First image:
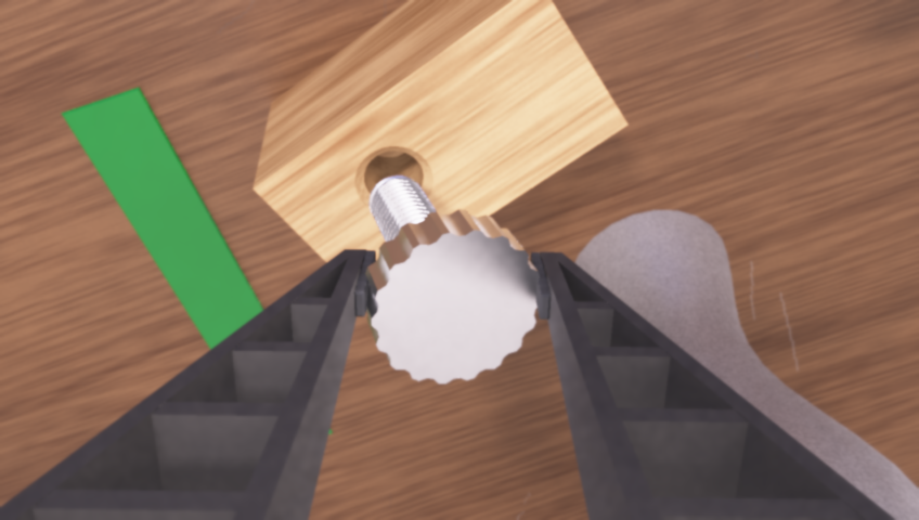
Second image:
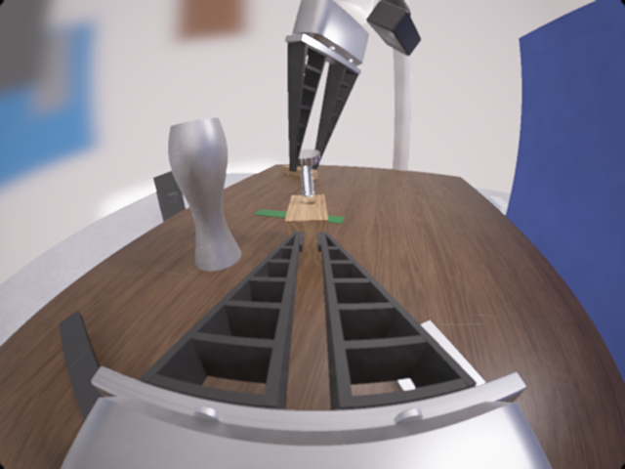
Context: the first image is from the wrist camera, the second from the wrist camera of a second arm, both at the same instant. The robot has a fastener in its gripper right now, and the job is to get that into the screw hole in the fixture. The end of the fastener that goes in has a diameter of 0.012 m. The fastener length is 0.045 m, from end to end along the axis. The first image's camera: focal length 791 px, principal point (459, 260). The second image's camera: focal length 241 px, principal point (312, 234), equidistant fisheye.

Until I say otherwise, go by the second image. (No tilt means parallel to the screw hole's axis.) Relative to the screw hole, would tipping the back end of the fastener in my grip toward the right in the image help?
Yes

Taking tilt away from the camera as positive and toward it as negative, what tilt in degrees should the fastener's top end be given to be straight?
+11.2°
